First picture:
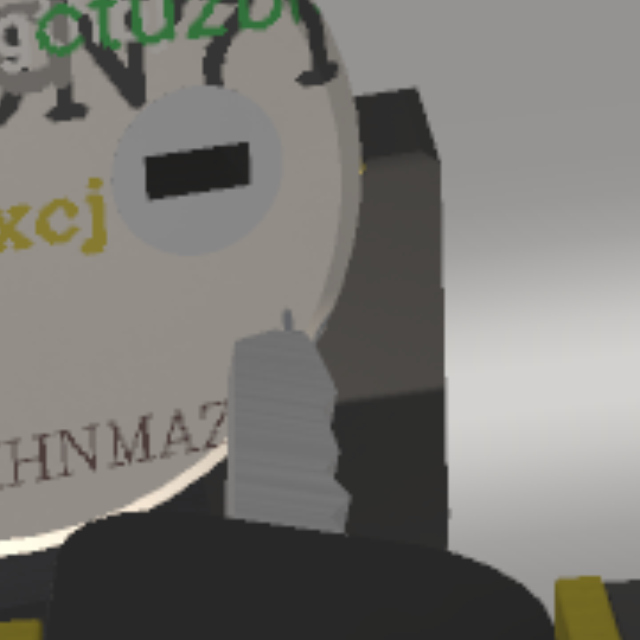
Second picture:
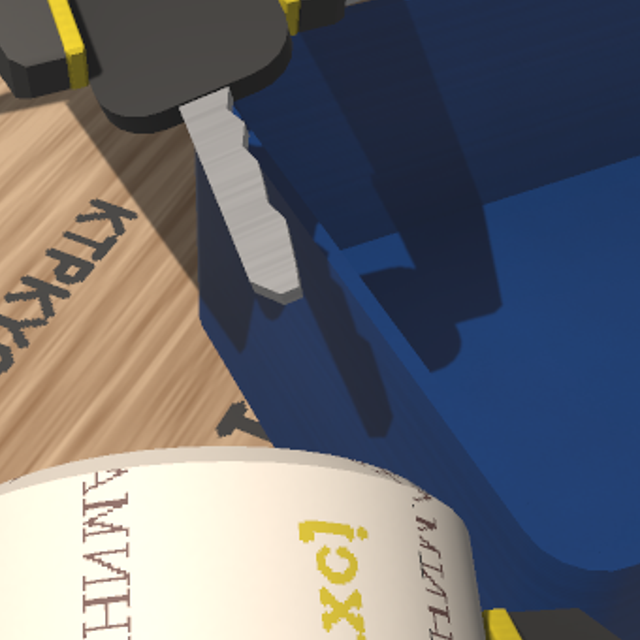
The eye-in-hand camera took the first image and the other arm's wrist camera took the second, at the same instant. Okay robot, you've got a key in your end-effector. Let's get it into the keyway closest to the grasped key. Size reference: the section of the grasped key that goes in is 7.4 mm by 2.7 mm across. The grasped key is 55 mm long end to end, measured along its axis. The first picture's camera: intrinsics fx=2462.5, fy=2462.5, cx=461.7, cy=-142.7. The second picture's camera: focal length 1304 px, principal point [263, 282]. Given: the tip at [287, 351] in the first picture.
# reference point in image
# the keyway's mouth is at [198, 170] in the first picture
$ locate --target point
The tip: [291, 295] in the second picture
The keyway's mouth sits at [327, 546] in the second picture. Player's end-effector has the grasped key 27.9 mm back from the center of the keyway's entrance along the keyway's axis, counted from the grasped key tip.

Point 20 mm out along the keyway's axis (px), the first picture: [272, 259]
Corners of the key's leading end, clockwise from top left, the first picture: [274, 329], [307, 334], [300, 373], [266, 368]
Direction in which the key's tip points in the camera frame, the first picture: [-0.09, -0.19, 0.98]
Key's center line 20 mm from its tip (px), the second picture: [233, 159]
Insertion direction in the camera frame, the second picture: [0.07, 0.86, -0.51]
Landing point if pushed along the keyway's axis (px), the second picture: [314, 536]
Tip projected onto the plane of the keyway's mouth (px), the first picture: [181, 215]
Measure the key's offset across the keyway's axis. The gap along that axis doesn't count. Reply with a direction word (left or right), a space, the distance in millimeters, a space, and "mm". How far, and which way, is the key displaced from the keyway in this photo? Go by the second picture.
left 1 mm
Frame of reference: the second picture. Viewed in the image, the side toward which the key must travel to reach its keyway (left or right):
Right
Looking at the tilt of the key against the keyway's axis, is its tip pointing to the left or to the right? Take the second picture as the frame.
Right
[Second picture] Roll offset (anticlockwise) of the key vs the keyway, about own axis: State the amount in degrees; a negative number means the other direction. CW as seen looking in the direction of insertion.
-13
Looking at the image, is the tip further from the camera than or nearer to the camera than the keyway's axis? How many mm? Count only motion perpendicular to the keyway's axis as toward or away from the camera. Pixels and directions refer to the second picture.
Nearer, 3 mm
